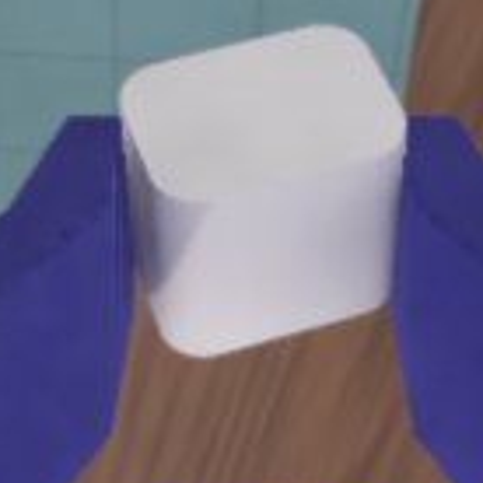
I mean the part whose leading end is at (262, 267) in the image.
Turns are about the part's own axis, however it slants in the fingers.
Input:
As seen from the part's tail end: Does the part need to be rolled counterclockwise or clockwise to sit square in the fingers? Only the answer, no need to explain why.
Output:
Clockwise
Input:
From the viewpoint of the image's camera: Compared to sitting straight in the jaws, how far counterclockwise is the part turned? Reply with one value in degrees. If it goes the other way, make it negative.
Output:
19.2
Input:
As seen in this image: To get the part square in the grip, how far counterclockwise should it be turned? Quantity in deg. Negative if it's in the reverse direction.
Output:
-19.2
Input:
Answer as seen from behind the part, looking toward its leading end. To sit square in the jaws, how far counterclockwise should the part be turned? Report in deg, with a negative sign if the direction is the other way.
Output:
-19.2
